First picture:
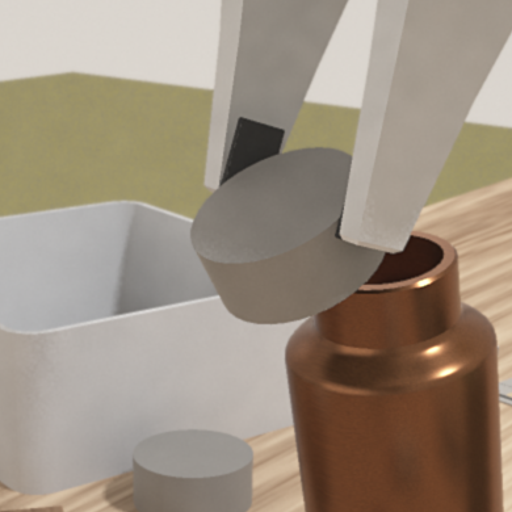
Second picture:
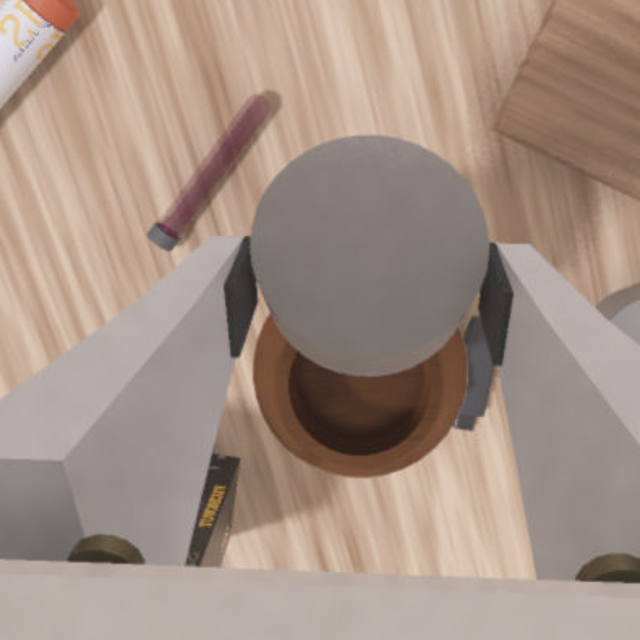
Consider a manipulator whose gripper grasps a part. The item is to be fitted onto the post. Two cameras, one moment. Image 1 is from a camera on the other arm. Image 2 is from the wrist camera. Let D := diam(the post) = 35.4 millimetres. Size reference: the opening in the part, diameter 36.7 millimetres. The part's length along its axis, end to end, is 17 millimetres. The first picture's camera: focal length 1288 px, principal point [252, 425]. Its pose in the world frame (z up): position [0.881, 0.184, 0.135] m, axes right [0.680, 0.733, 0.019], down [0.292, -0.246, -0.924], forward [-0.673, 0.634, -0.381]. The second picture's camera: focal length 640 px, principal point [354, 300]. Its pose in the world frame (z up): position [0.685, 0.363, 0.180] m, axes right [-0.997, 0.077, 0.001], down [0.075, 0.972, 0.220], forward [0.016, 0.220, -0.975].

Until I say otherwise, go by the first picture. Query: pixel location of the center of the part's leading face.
[303, 265]
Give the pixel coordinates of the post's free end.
[382, 258]
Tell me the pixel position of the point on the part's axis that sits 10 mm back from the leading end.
[287, 230]
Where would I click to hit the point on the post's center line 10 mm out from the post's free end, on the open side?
[378, 218]
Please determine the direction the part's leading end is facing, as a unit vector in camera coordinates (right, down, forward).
[0.38, 0.69, 0.62]
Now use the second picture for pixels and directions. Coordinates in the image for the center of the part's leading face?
[367, 274]
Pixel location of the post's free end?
[359, 385]
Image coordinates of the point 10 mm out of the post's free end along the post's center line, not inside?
[359, 393]
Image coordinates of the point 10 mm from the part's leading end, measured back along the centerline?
[368, 255]
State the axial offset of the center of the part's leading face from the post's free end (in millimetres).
6.4 mm
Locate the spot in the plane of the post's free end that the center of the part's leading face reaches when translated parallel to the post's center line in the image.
[367, 275]
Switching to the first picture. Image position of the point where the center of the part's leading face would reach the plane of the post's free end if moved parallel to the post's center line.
[306, 290]
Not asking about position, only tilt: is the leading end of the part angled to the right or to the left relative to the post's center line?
Right
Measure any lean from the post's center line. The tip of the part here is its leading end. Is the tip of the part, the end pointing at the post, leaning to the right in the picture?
Yes
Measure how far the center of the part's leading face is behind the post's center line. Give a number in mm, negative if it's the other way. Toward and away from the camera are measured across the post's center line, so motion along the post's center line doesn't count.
-13.2
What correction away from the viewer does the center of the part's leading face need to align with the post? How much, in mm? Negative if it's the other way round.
13.2
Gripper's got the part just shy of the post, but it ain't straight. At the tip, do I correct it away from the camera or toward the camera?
Toward
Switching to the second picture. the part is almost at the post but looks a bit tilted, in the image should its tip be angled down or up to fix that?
its tip should be angled up.
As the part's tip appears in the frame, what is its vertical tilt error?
Tip tilted down
